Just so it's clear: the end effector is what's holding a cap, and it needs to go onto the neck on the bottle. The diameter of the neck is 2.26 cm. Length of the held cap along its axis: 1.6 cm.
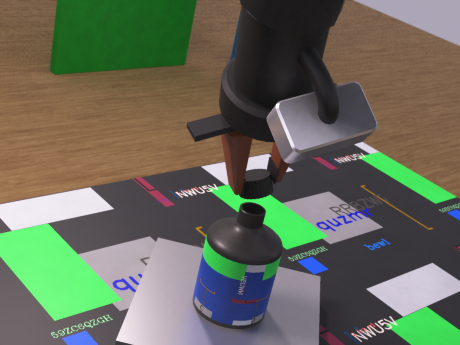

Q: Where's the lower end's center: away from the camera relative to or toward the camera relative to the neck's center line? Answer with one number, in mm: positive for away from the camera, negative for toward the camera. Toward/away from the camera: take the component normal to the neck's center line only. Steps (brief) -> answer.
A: Lower end at (256, 192), neck at (253, 208)
Gap along the axis ≈ 13.5 mm
Pushed straight on, it lands at (252, 206)
Its miss has a component of 1.8 px away from the camera
Scale that way ≈ 0.56 px/mm
Offset = 1.8 / 0.56 = 3.2 mm
So: 3.2
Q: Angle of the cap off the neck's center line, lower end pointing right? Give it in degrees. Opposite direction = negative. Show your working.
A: Lower end at (256, 192)
10 mm back along its center line: (254, 181)
If it were straight, that would be at (258, 182)
The difference has a component of 4.3 px left
At about 1.21 px/mm, that's 4.3 / 1.21 = 3.6 mm
Its back end leans asin(3.6 / 10) = 21° that way, so its lower end points right
So: 21
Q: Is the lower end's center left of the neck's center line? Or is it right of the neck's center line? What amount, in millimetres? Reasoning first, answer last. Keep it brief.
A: Lower end at (256, 192), neck at (253, 208)
Gap along the axis ≈ 13.5 mm
Pushed straight on, it lands at (252, 206)
Its miss has a component of 0.6 px left
Scale that way ≈ 1.19 px/mm
Offset = 0.6 / 1.19 = 0.5 mm
So: Left, 0.5 mm
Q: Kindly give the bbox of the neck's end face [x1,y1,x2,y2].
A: [240, 202, 265, 215]
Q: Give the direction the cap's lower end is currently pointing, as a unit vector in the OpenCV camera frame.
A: [0.15, 0.93, 0.33]
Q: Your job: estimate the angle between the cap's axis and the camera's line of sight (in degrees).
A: 69 degrees
